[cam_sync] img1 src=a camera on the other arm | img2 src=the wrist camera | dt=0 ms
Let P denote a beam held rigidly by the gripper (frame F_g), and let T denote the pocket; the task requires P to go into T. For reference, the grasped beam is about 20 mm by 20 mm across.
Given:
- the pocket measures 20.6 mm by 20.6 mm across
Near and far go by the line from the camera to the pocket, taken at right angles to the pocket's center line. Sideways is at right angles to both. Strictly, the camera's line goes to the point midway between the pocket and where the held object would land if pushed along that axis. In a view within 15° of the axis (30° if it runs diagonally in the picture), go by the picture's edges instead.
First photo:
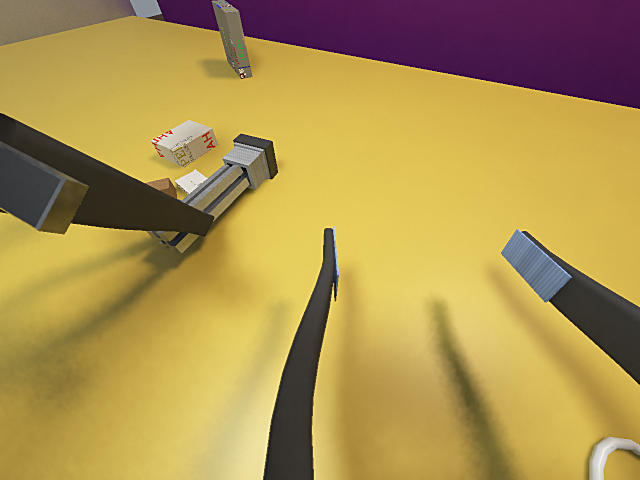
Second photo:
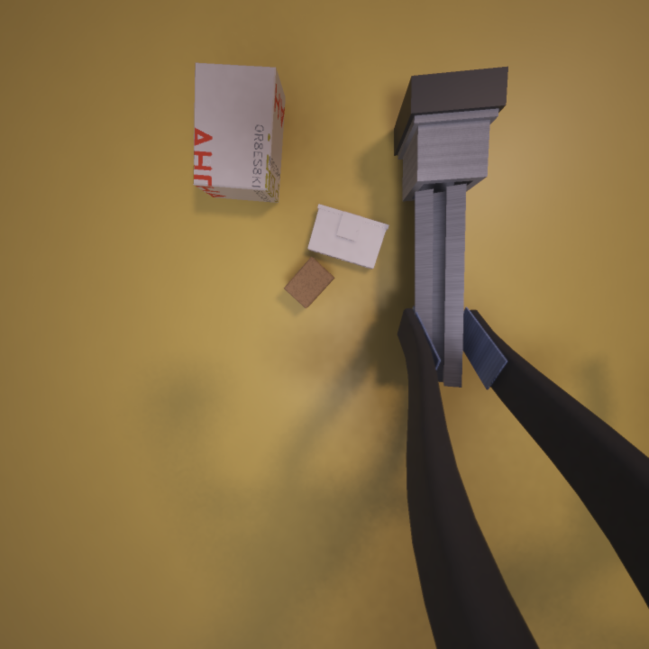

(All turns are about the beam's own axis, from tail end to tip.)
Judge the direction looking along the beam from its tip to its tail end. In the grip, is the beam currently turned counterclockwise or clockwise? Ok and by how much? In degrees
clockwise, 22 degrees
